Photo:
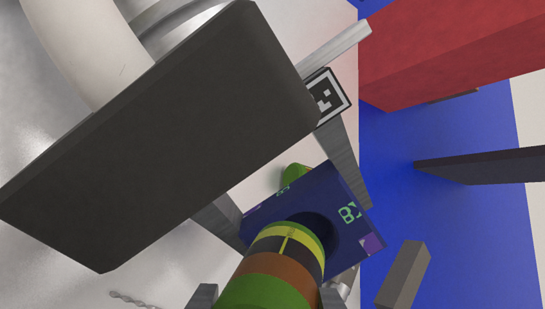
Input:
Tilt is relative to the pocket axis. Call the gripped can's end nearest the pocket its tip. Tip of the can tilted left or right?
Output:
Right

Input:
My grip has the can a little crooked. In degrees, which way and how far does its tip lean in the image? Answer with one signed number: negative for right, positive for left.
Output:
-14.3°

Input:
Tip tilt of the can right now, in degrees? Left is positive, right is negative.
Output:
-14.3°

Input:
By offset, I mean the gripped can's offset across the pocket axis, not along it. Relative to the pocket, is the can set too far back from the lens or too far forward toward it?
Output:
Too far forward toward the lens, 7.7 mm.

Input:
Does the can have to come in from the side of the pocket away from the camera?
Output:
No

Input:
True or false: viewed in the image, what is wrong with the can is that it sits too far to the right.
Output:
False
